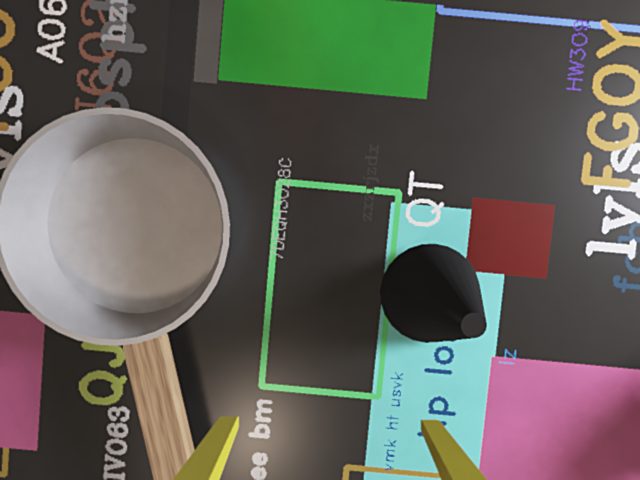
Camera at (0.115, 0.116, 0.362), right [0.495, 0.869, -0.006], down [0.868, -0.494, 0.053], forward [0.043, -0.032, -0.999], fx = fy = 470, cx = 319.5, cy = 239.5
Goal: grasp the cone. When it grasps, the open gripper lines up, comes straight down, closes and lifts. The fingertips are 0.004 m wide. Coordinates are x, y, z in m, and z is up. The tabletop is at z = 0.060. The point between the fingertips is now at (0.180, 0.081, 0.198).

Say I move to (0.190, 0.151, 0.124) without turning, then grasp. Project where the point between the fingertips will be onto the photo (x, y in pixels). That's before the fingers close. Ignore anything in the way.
(456, 309)

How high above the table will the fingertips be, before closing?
0.064 m

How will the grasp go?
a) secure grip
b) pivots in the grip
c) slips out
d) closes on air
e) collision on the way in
a
